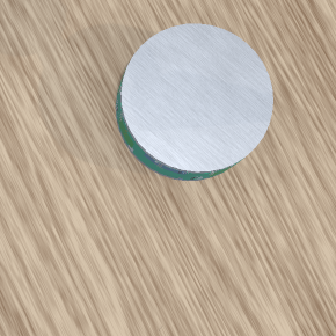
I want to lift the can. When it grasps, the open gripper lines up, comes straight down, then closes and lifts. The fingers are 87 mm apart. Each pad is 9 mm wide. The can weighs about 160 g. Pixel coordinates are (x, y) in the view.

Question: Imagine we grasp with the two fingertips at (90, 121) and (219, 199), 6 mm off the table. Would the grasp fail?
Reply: Yes
